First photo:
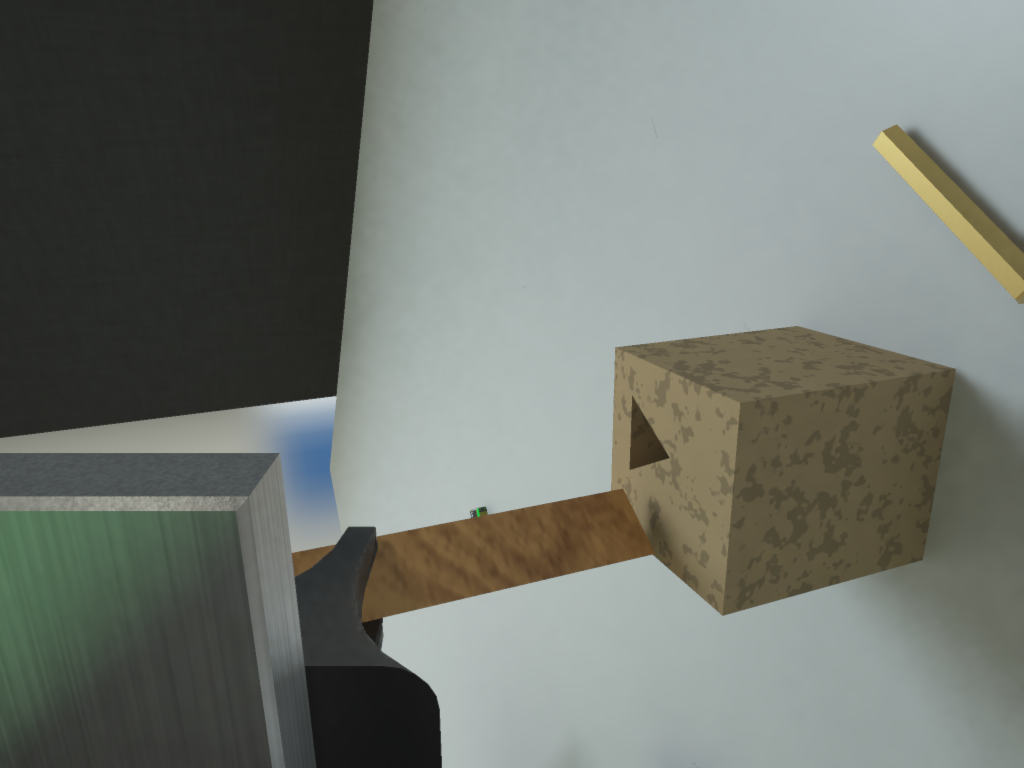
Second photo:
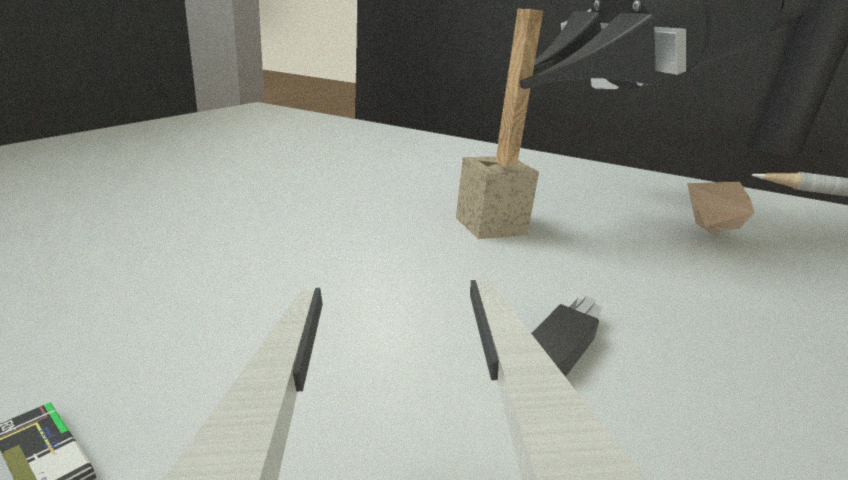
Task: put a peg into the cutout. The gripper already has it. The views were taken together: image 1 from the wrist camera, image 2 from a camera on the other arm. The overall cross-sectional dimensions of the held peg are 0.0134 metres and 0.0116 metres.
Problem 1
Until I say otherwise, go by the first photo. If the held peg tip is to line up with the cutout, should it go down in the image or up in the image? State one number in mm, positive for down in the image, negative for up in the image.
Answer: -15.2

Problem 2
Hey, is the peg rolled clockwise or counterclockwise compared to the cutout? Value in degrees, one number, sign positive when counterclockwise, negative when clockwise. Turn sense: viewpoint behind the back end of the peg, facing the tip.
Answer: -2

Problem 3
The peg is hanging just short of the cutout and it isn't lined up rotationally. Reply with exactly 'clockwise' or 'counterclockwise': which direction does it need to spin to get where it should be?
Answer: counterclockwise

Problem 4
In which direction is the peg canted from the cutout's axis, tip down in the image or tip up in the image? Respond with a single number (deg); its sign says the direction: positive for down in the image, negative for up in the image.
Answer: 0

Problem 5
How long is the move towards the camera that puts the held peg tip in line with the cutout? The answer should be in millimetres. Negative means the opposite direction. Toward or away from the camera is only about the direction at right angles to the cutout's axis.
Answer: 4.0

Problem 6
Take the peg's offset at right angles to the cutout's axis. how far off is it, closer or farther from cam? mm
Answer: farther, 4.0 mm
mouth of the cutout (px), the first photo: (643, 441)
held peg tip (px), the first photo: (631, 531)
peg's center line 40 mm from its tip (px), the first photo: (411, 580)
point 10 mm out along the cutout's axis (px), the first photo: (592, 449)
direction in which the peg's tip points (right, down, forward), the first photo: [0.93, -0.12, 0.35]
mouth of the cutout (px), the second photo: (488, 163)
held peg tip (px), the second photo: (506, 164)
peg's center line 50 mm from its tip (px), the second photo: (519, 76)
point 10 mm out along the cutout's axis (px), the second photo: (490, 147)
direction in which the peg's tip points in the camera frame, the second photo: [-0.08, 0.90, 0.43]
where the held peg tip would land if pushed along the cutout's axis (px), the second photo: (505, 170)
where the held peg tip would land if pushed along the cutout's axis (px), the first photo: (650, 527)
